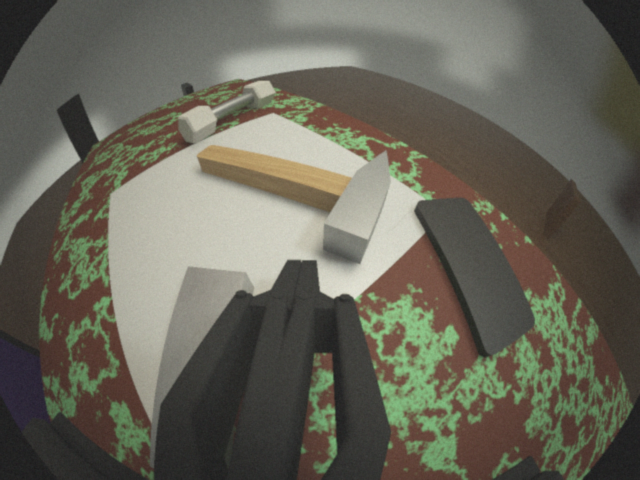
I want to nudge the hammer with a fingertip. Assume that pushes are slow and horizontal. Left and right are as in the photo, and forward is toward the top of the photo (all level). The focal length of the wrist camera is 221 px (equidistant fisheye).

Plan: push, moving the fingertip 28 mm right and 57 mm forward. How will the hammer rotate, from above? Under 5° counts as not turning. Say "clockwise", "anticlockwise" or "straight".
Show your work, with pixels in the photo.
The push goes from (302, 277) to (342, 210).
In the photo, it goes mostly up.
The center of mass is at (353, 199). Projected to the push's height, it's at (354, 194).
The push's line passes through the center of mass.
Pushing up, through the center of mass, slides it with almost no turn.
Answer: straight
